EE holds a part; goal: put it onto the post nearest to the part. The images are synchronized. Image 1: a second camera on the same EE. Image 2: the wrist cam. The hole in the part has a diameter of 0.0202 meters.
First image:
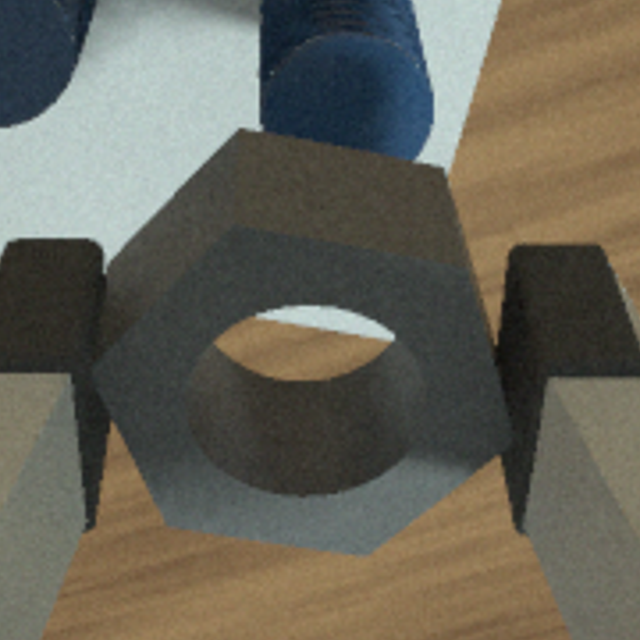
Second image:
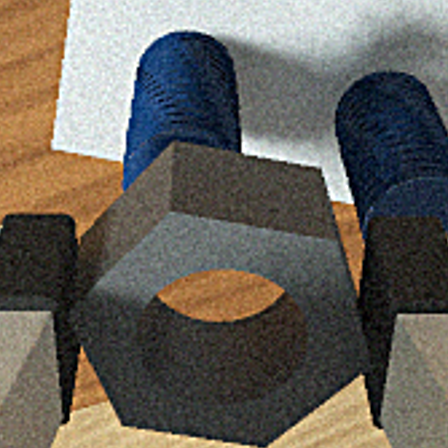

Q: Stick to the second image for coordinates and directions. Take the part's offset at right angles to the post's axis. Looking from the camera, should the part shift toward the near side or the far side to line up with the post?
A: Far side

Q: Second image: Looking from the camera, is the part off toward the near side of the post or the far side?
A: Near side

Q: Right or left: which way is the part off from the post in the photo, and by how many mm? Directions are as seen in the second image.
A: Right, 5.3 mm

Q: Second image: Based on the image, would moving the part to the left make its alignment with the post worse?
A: No

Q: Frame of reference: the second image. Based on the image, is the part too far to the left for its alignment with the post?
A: No
